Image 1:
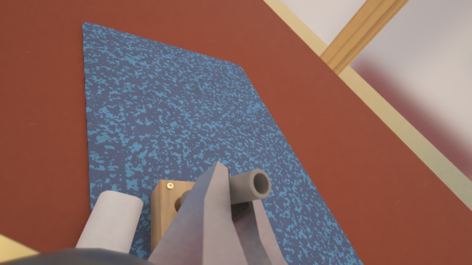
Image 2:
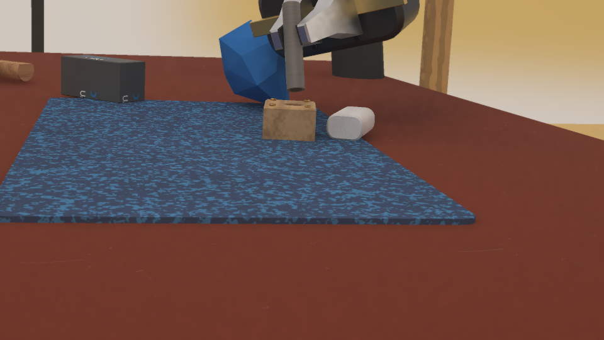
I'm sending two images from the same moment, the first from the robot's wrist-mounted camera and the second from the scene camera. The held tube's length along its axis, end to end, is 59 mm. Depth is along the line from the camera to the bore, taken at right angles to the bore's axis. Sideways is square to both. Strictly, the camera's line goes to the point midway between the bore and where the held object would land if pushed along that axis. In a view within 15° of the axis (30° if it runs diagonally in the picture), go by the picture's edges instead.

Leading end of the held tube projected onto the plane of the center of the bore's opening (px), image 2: (295, 104)
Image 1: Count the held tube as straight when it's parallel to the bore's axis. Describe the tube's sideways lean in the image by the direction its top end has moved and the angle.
Right, 18°
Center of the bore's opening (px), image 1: (184, 206)
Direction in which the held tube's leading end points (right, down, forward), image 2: [0.06, 0.98, -0.17]
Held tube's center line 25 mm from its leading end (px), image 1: (214, 194)
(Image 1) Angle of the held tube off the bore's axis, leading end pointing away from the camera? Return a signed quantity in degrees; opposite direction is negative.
12
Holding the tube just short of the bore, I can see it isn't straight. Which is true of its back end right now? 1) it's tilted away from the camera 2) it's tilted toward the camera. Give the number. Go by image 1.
2
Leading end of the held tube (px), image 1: (189, 200)
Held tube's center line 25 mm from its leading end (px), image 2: (293, 52)
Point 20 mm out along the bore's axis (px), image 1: (198, 189)
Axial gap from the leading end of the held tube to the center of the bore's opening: 9.4 mm
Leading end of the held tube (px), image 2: (295, 89)
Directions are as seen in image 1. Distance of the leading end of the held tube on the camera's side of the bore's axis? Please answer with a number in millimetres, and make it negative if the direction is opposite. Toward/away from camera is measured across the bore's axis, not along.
1.5
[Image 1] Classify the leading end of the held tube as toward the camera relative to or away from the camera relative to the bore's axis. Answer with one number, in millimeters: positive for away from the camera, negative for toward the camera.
-1.5
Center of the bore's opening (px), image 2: (294, 104)
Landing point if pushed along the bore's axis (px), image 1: (183, 208)
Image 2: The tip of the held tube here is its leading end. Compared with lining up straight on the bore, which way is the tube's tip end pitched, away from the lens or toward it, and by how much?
Toward the lens, 21°
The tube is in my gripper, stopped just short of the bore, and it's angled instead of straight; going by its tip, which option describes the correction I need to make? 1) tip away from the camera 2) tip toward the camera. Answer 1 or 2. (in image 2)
1
